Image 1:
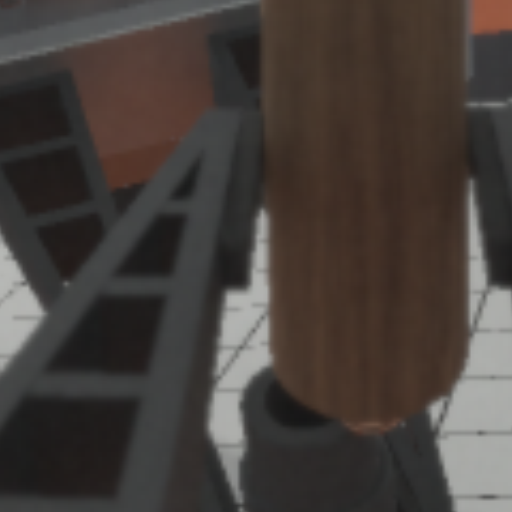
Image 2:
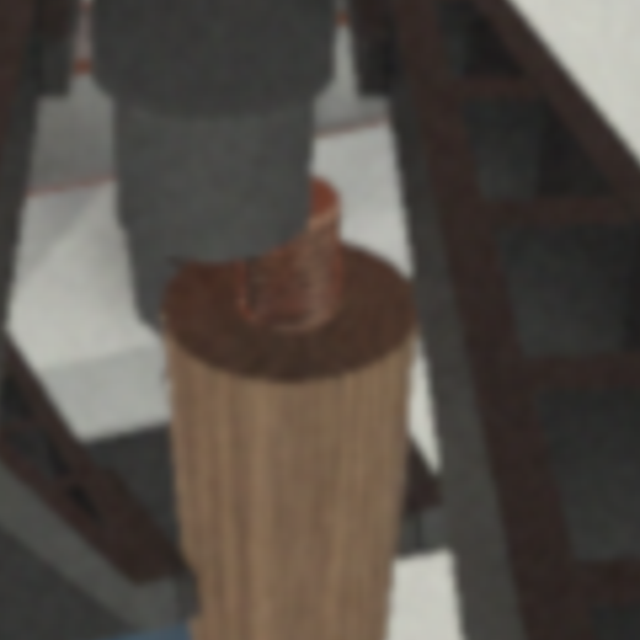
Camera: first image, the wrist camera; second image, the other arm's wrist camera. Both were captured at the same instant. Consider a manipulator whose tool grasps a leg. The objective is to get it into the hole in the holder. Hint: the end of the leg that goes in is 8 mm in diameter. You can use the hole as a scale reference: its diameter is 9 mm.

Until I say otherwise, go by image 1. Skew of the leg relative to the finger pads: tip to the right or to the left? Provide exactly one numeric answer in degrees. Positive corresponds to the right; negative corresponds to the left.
0.0

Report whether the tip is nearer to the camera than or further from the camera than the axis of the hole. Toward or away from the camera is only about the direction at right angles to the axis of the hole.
Nearer

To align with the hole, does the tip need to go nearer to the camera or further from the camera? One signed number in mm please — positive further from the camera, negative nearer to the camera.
2.9

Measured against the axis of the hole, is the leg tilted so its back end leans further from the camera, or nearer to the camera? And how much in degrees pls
Nearer, 4.6°

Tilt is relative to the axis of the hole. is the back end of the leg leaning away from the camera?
no

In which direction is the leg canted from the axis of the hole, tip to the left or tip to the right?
Left

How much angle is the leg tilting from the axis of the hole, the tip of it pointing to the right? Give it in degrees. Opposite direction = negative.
-2.4
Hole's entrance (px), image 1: [306, 398]
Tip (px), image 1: [370, 406]
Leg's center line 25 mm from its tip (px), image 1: [367, 240]
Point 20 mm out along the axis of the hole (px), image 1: [288, 259]
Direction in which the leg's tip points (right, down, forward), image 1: [0.03, 0.82, 0.56]
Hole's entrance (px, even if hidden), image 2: [213, 215]
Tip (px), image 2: [289, 196]
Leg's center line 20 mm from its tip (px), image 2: [290, 402]
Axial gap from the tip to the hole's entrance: 0.8 mm
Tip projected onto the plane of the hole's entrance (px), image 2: [289, 186]
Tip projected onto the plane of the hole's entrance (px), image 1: [371, 411]
